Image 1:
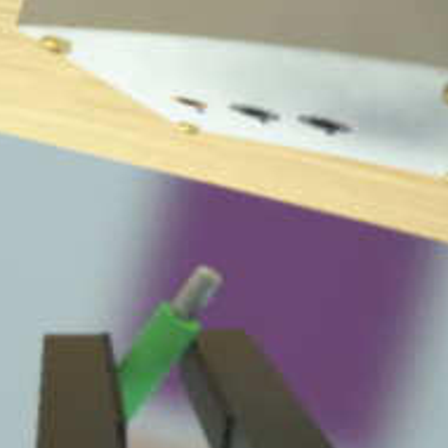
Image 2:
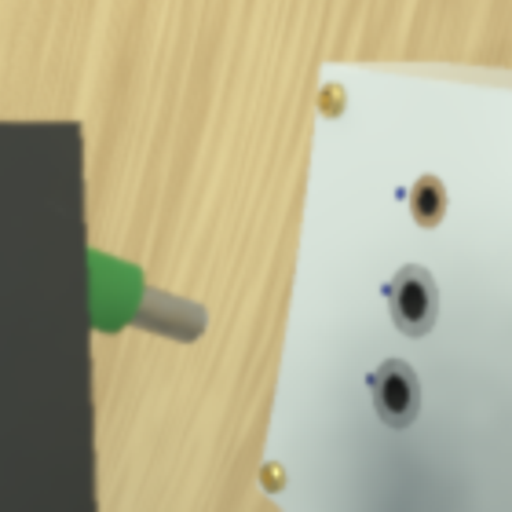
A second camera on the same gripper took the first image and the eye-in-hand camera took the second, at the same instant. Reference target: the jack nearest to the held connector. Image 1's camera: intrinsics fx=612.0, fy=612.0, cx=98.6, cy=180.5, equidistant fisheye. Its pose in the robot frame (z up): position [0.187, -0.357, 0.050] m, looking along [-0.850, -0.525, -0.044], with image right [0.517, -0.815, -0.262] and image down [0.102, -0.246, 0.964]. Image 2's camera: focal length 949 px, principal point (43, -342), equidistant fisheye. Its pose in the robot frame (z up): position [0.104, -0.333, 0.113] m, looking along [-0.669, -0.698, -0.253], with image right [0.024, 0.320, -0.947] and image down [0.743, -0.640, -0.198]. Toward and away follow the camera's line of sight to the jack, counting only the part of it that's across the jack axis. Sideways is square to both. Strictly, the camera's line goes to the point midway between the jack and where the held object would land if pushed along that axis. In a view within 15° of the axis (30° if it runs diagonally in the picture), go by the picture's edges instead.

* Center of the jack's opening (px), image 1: (254, 112)
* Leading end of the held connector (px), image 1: (211, 272)
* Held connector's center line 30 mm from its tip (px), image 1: (129, 385)
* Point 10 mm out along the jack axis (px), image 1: (242, 160)
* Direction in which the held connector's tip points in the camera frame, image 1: [0.52, -0.83, -0.19]
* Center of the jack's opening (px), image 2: (413, 300)
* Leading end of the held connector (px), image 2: (198, 325)
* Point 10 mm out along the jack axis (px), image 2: (354, 310)
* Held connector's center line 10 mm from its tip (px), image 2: (129, 302)
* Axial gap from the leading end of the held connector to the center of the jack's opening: 33 mm
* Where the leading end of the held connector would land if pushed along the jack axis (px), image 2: (412, 296)
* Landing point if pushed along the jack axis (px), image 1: (252, 112)
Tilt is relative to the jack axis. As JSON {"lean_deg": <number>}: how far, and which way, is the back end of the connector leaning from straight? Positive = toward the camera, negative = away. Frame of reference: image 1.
{"lean_deg": -10}
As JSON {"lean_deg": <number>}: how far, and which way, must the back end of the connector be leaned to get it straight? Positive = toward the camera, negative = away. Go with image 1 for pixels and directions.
{"lean_deg": 10}
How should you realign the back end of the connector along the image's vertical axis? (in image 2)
Tilt it down
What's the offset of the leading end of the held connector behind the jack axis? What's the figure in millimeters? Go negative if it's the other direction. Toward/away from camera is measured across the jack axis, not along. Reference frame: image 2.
0
